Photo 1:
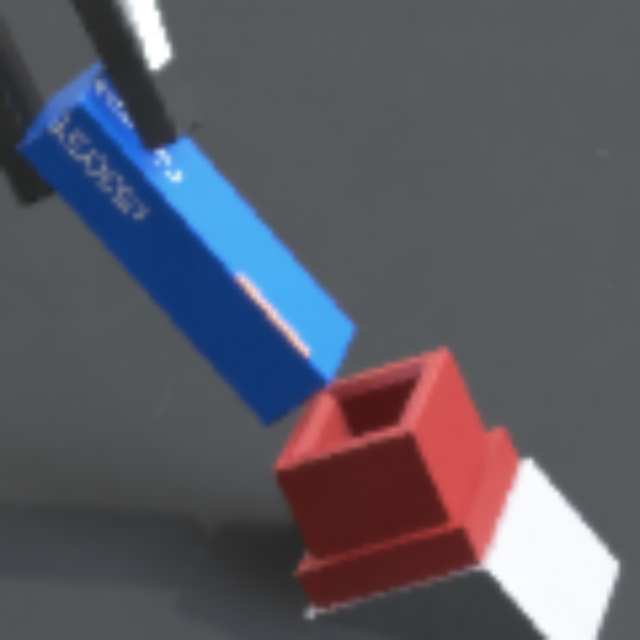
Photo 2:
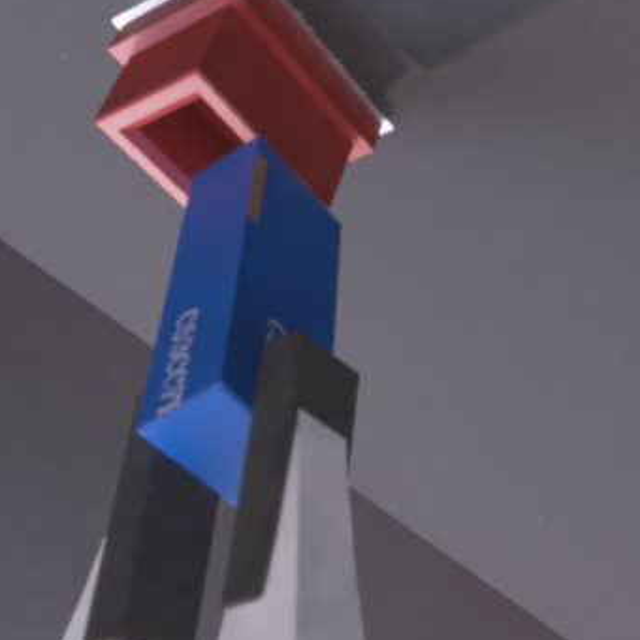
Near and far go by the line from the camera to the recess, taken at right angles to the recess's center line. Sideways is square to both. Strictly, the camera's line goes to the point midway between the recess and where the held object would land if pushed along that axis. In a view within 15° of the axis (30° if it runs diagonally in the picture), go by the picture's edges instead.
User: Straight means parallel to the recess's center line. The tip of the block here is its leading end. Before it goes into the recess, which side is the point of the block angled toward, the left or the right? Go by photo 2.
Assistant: It's angled toward the left.
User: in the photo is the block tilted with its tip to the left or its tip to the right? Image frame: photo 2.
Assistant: left
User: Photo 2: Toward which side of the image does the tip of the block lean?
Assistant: Left
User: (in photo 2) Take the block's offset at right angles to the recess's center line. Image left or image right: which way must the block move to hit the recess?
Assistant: Image left
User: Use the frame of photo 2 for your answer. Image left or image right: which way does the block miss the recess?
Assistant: Image right
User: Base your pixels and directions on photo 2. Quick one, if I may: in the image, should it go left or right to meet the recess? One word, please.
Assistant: left
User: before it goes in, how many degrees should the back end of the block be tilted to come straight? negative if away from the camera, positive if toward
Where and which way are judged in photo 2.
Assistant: -16.3°
